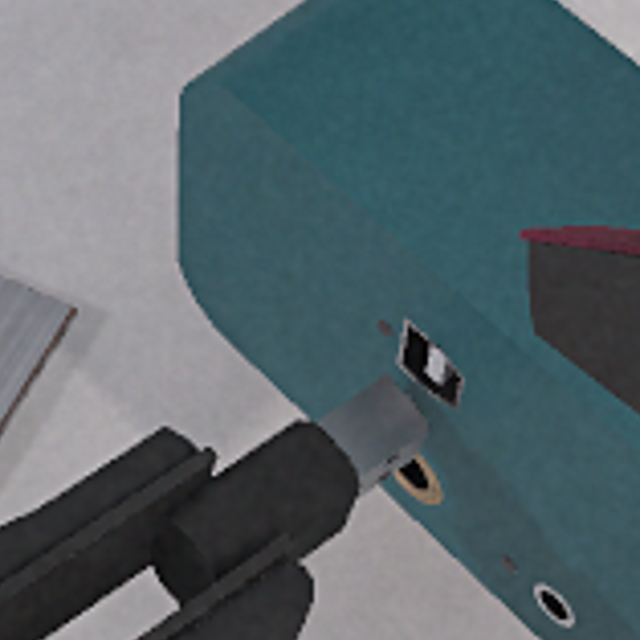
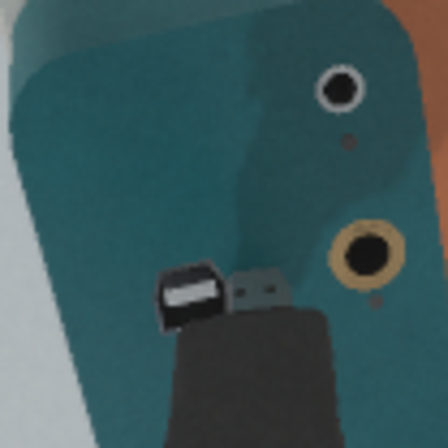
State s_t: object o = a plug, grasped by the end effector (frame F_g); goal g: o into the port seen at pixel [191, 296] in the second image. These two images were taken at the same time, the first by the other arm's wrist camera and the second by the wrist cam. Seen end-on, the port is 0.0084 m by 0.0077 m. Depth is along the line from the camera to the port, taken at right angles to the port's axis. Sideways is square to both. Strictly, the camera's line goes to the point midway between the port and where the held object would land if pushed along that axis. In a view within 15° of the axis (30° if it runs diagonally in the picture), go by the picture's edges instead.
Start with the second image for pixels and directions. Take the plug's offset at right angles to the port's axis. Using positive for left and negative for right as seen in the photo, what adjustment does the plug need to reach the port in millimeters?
+8.1 mm
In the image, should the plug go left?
Yes
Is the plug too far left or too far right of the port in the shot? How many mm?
Right, 8.1 mm
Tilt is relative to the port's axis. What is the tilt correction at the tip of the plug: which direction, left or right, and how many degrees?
Left, 9°
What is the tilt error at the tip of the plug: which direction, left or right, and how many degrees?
Right, 9°
